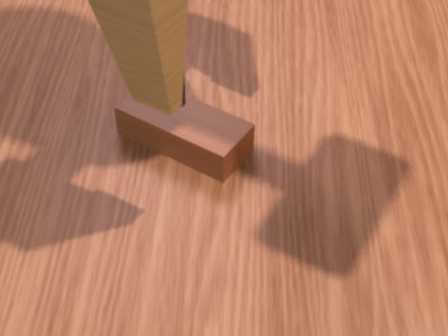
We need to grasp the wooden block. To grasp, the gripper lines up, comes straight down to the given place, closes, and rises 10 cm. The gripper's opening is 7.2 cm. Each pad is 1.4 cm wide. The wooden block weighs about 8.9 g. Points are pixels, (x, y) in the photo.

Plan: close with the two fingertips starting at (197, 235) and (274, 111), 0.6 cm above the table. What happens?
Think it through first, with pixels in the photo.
Way in: clear.
The fingers overlap it by 0.7 cm from their tips.
They meet a corner or a slope.
That's too steep for friction to hold.
Answer: It slips out as the fingers close.
